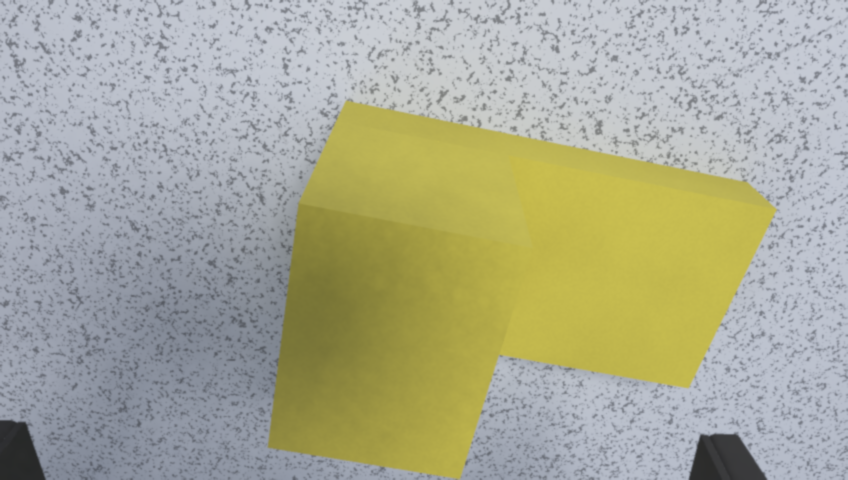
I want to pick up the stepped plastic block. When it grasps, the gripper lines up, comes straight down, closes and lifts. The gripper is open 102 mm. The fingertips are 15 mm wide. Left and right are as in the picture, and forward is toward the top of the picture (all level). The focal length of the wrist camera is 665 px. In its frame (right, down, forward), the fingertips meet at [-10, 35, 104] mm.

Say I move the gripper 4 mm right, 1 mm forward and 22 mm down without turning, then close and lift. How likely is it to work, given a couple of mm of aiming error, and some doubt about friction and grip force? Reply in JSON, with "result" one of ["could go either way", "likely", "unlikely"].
{"result": "could go either way"}

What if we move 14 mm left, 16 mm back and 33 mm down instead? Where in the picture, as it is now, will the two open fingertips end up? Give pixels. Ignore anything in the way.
[77, 396] and [558, 405]
